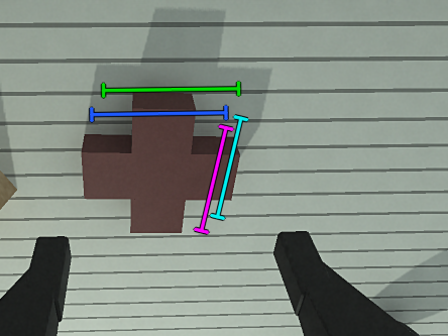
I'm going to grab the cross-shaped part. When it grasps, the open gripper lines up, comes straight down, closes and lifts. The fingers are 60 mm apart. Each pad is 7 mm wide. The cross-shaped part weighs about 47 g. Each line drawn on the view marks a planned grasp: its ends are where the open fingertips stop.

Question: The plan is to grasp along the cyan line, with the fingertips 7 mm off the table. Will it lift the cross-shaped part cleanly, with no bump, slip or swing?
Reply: Yes.
